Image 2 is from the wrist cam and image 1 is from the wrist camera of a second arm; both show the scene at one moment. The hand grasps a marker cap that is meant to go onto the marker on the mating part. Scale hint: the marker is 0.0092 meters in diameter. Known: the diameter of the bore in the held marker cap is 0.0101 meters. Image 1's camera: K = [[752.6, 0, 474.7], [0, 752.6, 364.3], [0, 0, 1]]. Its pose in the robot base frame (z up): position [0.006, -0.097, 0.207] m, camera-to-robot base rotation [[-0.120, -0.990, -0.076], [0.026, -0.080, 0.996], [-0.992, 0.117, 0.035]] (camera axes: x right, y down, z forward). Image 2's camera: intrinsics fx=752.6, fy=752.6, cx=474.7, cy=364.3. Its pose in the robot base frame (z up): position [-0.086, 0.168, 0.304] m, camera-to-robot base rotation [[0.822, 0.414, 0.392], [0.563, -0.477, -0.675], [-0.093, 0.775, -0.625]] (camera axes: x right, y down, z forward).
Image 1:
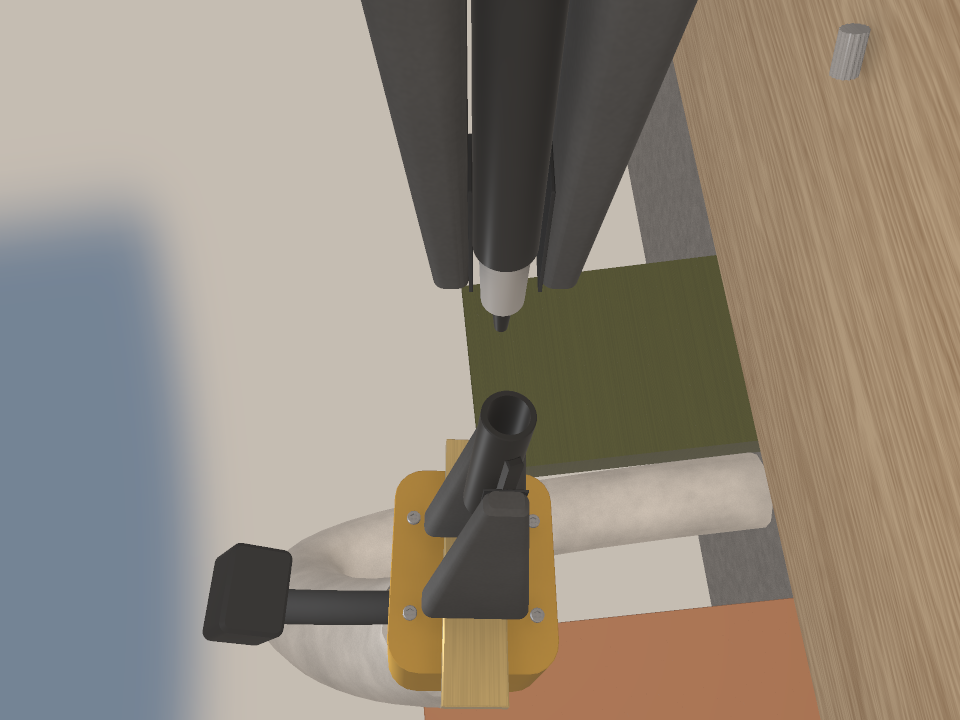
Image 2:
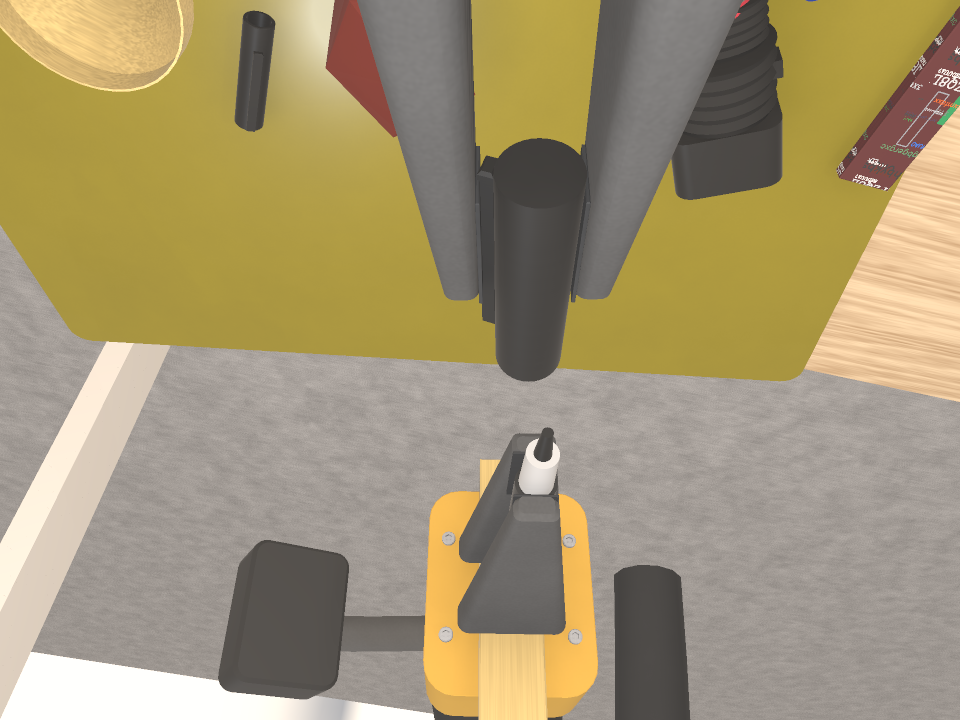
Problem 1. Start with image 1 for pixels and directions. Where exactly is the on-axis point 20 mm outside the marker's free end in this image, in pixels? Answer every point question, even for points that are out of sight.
(498, 371)
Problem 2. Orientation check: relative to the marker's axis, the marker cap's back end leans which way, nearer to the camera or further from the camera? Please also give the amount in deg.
4 degrees nearer
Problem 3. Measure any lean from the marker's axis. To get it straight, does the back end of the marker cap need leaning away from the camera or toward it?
Away from the camera
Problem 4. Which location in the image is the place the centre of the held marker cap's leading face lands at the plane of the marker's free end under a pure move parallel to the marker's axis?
(514, 357)
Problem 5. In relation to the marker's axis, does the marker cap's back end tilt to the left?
Yes
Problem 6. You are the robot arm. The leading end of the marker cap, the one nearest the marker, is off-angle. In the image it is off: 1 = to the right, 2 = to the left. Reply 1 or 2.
1
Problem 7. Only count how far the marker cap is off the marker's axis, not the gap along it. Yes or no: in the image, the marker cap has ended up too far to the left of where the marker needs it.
No
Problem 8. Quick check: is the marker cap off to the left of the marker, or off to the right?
It's off to the right.
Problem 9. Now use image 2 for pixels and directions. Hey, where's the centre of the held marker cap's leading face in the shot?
(528, 353)
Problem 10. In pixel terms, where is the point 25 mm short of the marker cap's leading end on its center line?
(532, 281)
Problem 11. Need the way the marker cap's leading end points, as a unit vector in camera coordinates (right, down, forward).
[0.03, 0.48, 0.88]
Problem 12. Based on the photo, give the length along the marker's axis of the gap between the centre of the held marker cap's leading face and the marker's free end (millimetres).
27.8
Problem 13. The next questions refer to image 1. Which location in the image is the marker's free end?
(500, 326)
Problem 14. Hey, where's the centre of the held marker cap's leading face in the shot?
(509, 414)
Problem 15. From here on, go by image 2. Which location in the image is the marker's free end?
(547, 432)
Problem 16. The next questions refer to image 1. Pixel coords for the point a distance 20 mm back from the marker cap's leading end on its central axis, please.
(498, 451)
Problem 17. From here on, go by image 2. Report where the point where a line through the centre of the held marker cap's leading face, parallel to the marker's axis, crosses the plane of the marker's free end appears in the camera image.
(516, 421)
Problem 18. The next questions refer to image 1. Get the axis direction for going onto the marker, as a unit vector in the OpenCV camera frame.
[0.00, -0.47, -0.89]
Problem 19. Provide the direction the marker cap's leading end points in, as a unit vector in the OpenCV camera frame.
[0.09, -0.52, -0.85]
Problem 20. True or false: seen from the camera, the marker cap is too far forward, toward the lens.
True
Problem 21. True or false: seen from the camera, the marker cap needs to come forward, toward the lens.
False
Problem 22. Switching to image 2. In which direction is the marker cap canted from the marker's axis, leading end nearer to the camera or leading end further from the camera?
Further
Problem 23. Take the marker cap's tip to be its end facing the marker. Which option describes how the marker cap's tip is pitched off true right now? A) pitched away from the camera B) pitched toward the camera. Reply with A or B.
A
